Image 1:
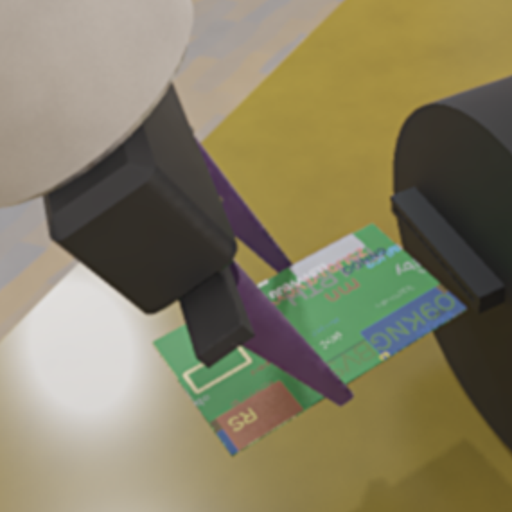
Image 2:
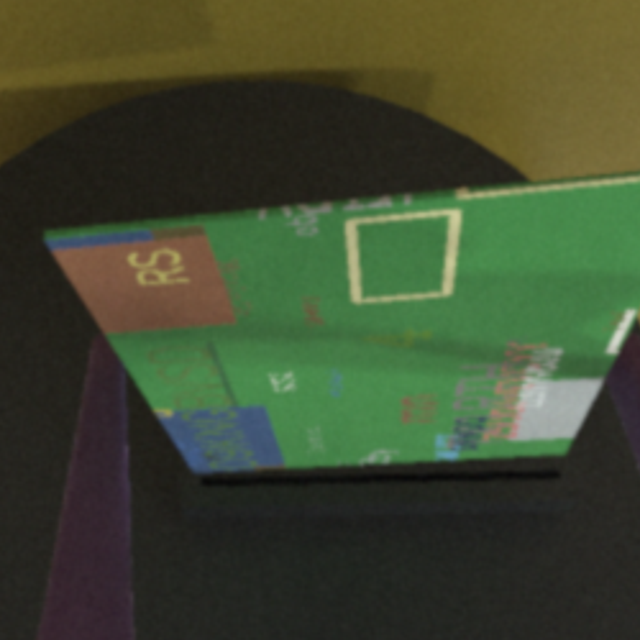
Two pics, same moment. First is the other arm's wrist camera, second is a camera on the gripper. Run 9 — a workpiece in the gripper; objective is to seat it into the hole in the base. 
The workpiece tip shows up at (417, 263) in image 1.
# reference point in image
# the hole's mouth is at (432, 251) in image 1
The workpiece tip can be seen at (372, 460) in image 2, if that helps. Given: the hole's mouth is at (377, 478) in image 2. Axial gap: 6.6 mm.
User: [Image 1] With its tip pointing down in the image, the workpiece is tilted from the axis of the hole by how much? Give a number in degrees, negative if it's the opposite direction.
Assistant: -7

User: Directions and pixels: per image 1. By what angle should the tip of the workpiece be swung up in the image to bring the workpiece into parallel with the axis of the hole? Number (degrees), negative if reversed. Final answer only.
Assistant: -7

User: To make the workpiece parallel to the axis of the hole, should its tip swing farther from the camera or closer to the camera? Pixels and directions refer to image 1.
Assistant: Closer

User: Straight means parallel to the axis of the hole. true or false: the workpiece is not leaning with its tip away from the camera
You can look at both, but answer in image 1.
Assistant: false
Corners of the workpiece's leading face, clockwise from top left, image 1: (375, 224), (464, 305), (464, 307), (375, 226)
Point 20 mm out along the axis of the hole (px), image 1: (381, 273)
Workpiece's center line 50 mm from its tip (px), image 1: (292, 336)
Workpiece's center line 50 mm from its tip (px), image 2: (365, 348)
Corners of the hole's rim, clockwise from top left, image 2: (205, 477), (553, 469), (554, 479), (206, 486)
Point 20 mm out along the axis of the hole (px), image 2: (394, 449)
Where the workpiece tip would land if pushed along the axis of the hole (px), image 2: (368, 470)
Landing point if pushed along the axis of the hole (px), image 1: (433, 256)
